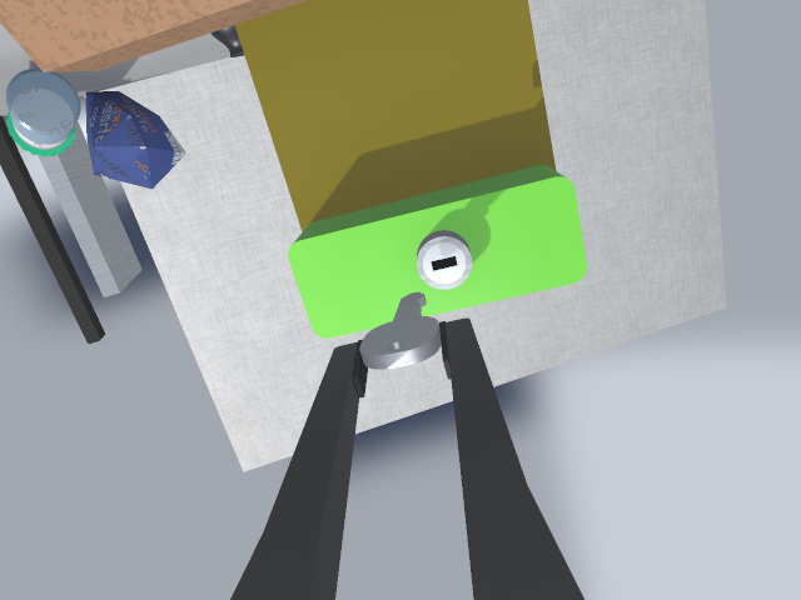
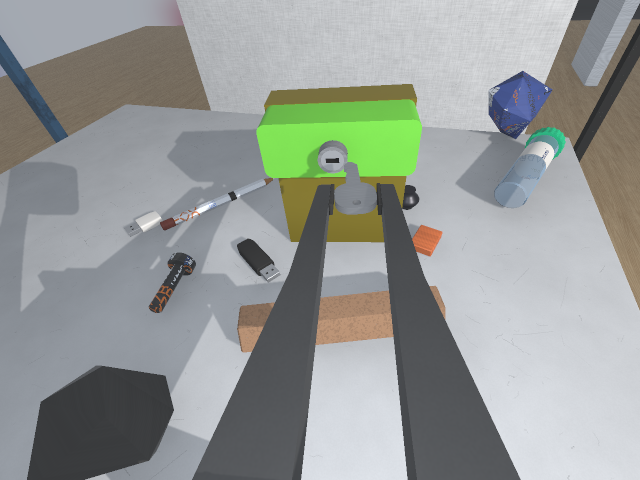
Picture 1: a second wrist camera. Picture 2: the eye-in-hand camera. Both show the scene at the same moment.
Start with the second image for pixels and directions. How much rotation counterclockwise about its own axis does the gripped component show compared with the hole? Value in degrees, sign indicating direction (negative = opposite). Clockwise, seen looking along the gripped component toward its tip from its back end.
0
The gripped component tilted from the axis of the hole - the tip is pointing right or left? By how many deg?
6 degrees left
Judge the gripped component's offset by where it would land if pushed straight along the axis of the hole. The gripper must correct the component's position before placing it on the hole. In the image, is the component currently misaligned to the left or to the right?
To the right
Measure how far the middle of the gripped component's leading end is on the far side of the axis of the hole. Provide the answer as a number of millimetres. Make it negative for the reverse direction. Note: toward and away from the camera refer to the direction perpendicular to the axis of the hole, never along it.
-5
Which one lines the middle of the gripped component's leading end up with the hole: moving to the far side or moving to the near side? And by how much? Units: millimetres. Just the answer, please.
5 mm to the far side
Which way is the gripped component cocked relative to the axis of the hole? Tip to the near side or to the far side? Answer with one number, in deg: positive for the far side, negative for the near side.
1
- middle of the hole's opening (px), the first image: (444, 263)
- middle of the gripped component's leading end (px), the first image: (415, 296)
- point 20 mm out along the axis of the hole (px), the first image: (446, 284)
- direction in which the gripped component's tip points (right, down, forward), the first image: [0.14, -0.38, 0.91]
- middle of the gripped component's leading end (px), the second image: (349, 164)
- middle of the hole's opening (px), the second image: (332, 160)
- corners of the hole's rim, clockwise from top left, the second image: (325, 158), (339, 158), (339, 162), (325, 163)
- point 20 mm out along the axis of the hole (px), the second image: (330, 180)
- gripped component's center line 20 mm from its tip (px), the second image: (353, 185)
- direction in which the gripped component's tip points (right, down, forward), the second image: [-0.02, -0.70, 0.71]
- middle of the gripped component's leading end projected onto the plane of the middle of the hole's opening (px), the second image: (349, 153)
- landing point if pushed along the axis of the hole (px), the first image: (416, 284)
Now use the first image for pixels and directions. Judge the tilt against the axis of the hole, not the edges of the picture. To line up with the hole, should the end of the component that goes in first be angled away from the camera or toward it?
away
